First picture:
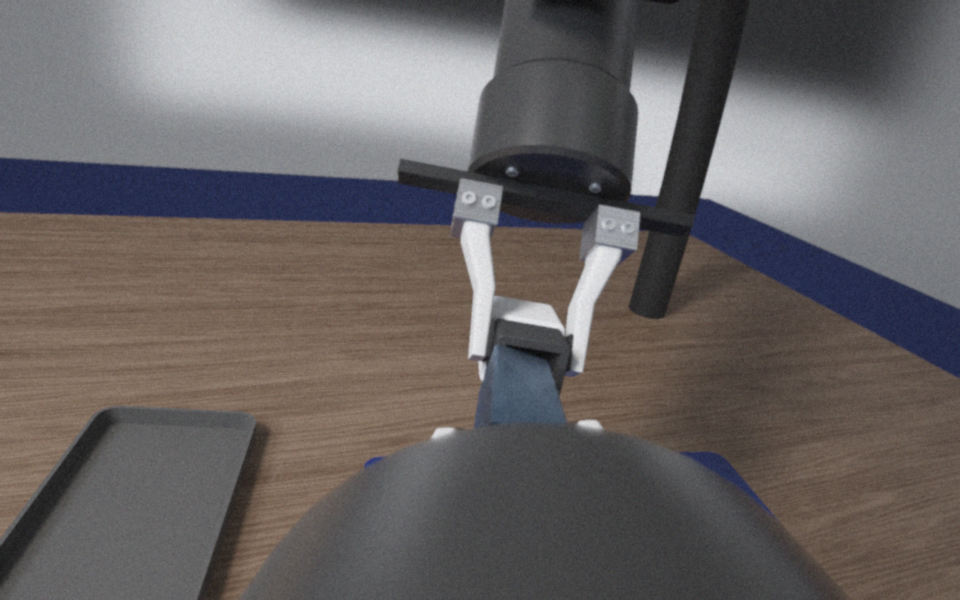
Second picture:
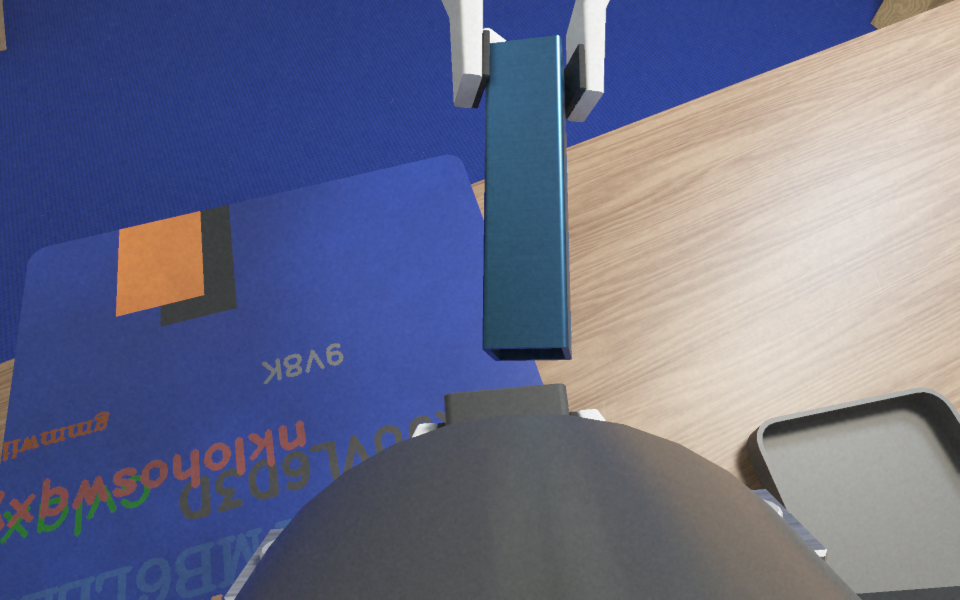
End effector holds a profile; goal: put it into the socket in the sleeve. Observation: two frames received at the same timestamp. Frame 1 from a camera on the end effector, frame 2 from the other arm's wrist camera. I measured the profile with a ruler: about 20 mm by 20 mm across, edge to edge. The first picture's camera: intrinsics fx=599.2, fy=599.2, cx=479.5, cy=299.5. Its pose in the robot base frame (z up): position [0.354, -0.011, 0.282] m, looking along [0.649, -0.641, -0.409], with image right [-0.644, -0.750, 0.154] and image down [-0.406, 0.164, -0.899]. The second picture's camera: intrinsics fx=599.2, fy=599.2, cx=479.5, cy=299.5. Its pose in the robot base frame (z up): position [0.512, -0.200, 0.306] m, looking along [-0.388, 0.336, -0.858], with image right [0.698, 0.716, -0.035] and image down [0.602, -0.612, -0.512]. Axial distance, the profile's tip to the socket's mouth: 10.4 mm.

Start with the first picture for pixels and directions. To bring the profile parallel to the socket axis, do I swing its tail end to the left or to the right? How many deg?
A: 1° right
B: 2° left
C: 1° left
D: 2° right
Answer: D

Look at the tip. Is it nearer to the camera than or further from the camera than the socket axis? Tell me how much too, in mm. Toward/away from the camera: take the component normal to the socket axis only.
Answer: Nearer, 4.3 mm

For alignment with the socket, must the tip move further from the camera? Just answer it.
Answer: Yes

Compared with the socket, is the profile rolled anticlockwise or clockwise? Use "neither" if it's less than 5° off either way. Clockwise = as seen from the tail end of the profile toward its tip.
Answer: Clockwise

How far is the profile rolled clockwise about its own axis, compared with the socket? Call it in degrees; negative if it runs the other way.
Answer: +8

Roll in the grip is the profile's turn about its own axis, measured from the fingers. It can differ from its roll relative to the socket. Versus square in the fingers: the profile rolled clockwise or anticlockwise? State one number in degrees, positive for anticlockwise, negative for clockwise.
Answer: -22

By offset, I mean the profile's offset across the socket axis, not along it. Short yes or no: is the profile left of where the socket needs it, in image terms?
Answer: Yes

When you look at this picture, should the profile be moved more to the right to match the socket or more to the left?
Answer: right

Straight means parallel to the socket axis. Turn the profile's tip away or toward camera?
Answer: toward
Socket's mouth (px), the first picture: [528, 374]
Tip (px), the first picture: [513, 378]
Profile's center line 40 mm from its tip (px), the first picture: [515, 415]
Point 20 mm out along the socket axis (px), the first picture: [534, 397]
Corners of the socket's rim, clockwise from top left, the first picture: [506, 344], [561, 353], [549, 404], [495, 396]
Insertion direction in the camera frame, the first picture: [-0.03, -0.26, 0.97]
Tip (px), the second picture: [529, 354]
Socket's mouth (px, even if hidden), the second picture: [505, 400]
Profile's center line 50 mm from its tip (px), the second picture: [527, 167]
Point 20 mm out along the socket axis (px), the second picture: [498, 321]
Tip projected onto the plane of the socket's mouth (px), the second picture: [533, 396]
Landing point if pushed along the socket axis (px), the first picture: [511, 367]
